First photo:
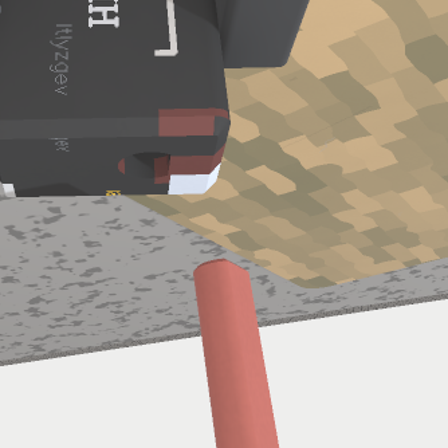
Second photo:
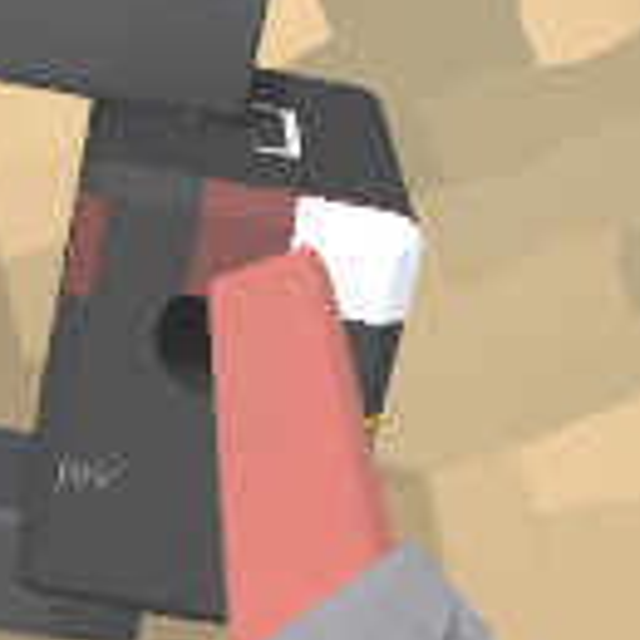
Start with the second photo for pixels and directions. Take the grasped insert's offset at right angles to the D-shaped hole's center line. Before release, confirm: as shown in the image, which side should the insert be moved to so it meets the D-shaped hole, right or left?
Left
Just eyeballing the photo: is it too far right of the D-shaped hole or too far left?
It's too far right.
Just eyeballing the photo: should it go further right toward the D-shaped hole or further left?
It should go further left.
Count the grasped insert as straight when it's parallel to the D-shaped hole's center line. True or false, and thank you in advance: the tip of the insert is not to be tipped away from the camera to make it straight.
True
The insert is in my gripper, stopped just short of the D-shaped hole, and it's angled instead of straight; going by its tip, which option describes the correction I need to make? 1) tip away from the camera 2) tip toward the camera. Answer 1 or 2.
2
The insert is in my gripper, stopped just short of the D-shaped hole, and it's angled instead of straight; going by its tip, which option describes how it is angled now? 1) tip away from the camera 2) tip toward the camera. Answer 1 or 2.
1
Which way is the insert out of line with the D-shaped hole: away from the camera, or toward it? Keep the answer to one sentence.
It is out of line toward the camera.
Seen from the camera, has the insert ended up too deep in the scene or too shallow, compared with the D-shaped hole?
Too shallow
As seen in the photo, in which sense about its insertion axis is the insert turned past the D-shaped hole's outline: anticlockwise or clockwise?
anticlockwise
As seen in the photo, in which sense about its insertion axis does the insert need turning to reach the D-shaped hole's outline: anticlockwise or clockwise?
clockwise
